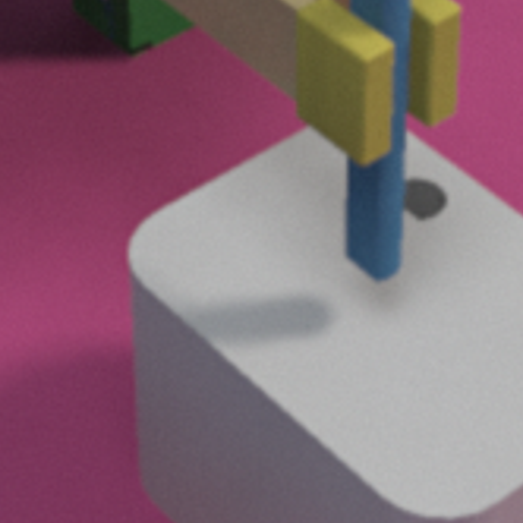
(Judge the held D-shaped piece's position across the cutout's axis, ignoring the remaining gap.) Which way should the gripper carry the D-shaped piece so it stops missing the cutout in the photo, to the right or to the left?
It should carry it to the right.

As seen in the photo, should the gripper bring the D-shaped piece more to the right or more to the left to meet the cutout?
It should bring it more to the right.

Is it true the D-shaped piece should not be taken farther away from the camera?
No

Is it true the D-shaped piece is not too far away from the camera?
Yes

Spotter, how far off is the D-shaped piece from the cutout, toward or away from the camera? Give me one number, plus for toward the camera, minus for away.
+24.8 mm
